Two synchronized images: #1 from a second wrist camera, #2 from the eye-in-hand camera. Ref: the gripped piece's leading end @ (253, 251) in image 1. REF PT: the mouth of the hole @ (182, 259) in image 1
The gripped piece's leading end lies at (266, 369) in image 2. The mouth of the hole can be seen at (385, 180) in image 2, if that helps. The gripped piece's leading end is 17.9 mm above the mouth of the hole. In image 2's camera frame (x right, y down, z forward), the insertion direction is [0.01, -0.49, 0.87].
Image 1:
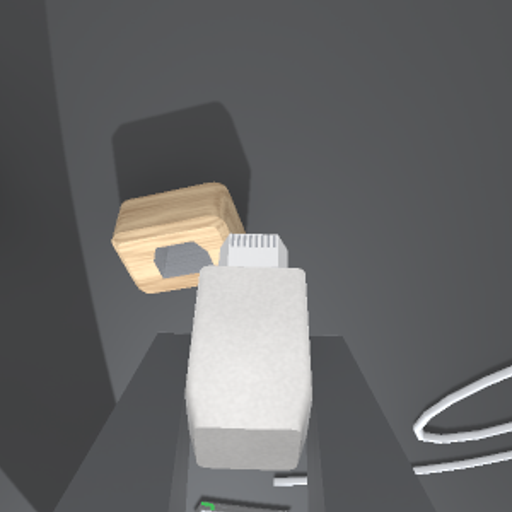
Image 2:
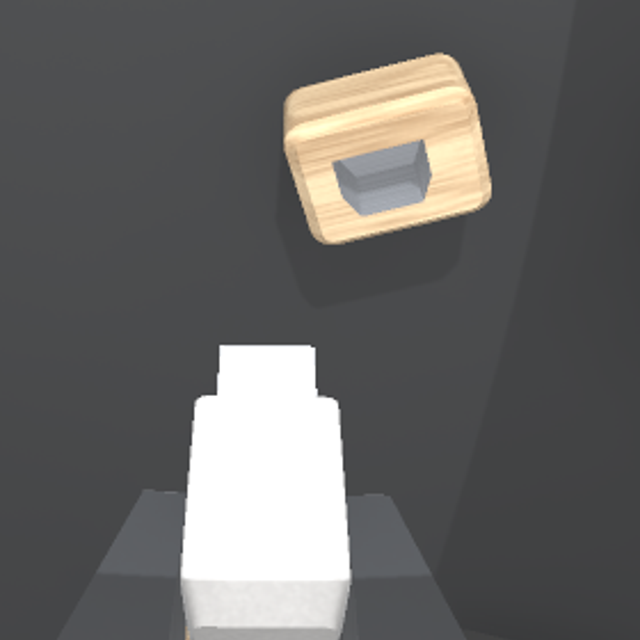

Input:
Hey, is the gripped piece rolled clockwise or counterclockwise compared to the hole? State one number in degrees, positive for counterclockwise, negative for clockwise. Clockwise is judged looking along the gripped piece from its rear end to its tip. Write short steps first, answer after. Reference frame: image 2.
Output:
Across its tip, its midline runs from (221, 368) to (312, 369)
Matched to the hole, that would run from (223, 377) to (310, 360)
So it's rolled about 17° clockwise
Final answer: -17
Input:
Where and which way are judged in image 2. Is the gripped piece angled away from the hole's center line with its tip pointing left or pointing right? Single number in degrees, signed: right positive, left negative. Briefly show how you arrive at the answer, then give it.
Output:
Tip at (266, 369)
30 mm back along its center line: (265, 547)
If it were straight, that would be at (262, 541)
The difference has a component of 1.6 px right
At about 8.51 px/mm, that's 1.6 / 8.51 = 0.2 mm
Its rear end leans asin(0.2 / 30) = 0° that way
Final answer: 0
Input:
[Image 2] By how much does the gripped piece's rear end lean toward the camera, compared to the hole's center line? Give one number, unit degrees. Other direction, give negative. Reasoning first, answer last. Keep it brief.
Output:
Tip at (266, 369)
30 mm back along its center line: (265, 547)
If it were straight, that would be at (262, 541)
The difference has a component of 6.4 px away from the camera
At about 4.8 px/mm, that's 6.4 / 4.8 = 1.3 mm
Its rear end leans asin(1.3 / 30) = 2° that way, so its tip points toward the camera
Final answer: -2
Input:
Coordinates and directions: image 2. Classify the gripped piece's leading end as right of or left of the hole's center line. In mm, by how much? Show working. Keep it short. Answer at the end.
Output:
Tip at (266, 369), hole at (385, 180)
Gap along the axis ≈ 17.9 mm
Pushed straight in, it lands at (268, 292)
Its miss has a component of 124.4 px left
Scale that way ≈ 6.57 px/mm
Offset = 124.4 / 6.57 = 18.9 mm
Final answer: 18.9 mm left
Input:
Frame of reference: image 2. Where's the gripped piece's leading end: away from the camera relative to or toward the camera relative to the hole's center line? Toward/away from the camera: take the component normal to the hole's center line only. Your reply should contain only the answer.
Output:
away
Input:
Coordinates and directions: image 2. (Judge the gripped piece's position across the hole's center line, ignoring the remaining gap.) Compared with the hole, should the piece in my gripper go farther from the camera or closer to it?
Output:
It should go closer to the camera.
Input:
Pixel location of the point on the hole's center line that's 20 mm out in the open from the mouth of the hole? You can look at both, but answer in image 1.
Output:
(173, 324)
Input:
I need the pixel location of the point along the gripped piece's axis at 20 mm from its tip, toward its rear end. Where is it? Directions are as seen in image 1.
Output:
(251, 329)
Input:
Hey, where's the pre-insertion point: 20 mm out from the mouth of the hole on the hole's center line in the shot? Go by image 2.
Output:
(401, 261)
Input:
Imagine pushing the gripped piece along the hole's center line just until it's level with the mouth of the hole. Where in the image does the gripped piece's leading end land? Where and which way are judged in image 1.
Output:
(254, 193)
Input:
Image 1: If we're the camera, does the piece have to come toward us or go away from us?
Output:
away from us
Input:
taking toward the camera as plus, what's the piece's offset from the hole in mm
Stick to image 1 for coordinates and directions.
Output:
+22.3 mm
